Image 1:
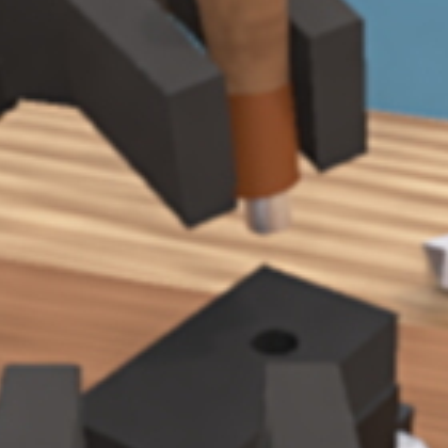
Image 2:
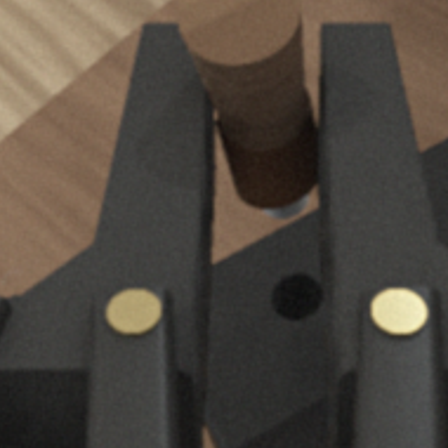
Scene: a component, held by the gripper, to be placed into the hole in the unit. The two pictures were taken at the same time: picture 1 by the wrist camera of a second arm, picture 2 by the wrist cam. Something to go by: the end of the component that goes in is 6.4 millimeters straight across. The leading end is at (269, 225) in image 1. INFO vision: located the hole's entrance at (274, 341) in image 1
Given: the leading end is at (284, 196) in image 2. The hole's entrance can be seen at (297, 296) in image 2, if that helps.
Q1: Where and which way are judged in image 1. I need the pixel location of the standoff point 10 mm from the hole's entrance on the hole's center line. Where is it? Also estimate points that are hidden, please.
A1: (274, 282)
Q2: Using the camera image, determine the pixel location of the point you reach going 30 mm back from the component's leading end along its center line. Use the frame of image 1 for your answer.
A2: (244, 13)
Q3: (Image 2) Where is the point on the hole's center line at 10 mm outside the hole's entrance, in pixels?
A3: (285, 255)
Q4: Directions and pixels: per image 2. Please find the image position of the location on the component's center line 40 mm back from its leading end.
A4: (240, 14)
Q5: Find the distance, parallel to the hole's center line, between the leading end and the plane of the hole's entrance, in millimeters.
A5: 20.5 mm
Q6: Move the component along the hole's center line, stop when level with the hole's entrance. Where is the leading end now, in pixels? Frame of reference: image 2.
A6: (308, 284)
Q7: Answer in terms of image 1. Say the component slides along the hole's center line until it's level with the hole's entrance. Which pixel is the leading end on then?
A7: (269, 350)
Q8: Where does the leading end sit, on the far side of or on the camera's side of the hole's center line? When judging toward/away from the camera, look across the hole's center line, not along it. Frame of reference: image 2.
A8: far side
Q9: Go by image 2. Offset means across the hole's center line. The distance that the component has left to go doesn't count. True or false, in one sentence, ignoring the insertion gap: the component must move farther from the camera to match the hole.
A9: False, it must not move farther from the camera.
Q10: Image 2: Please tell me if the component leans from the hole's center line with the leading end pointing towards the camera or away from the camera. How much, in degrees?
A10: away, 8.0°
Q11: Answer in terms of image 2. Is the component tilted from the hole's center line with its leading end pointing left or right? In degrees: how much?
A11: left, 0.9°
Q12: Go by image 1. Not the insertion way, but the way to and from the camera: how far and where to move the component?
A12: 2.2 mm farther from the camera
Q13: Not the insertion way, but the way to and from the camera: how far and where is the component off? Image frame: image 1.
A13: 2.2 mm too close to the camera
